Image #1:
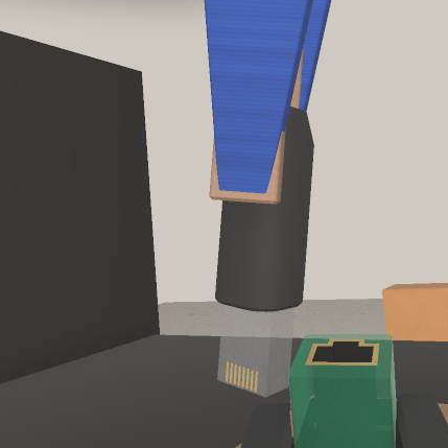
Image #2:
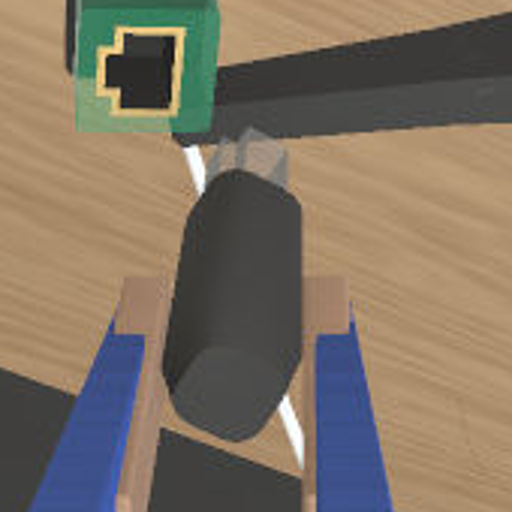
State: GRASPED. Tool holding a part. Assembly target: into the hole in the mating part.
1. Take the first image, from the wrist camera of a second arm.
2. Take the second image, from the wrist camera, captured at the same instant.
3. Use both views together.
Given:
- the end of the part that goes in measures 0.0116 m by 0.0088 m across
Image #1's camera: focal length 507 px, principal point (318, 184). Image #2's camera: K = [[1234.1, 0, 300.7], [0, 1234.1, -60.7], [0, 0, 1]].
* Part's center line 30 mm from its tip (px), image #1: (265, 221)
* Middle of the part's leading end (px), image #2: (248, 166)

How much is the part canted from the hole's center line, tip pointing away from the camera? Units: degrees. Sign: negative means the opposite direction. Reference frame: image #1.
-9
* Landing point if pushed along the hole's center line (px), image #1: (253, 393)
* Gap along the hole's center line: 1.7 mm
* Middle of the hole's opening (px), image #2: (147, 72)
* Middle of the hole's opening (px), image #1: (343, 354)
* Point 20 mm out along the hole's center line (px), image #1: (336, 261)

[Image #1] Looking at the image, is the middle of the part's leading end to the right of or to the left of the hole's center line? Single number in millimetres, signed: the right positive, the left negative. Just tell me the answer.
-18.1

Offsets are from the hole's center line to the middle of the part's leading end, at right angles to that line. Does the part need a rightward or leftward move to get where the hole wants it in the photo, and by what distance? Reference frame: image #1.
Rightward, 18.1 mm
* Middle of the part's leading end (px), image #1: (252, 384)

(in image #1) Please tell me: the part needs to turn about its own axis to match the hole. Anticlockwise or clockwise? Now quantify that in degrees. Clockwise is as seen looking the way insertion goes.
Anticlockwise, 25°

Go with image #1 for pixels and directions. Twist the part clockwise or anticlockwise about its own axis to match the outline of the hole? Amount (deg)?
Anticlockwise, 25°

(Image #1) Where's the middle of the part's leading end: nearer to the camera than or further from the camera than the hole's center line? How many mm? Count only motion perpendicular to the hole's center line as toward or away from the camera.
Nearer, 11.5 mm
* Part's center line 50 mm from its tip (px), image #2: (229, 389)
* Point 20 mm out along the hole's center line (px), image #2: (156, 155)
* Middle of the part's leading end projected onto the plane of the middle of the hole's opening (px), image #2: (246, 159)

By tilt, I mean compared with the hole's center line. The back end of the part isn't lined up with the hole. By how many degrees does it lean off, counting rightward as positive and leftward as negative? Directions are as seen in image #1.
+9°

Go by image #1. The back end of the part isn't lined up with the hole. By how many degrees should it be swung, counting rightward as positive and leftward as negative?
-9°
